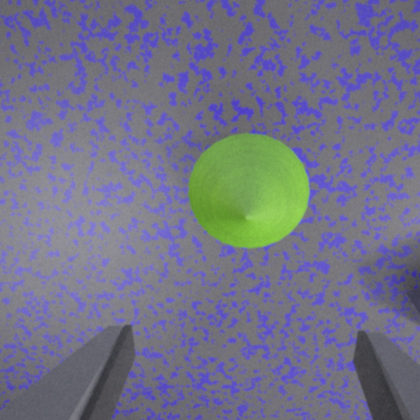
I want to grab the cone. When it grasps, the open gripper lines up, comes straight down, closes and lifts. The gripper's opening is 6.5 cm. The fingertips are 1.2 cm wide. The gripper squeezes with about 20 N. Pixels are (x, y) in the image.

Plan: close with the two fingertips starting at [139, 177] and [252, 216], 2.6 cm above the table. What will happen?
A finger hits the cone on the way in.
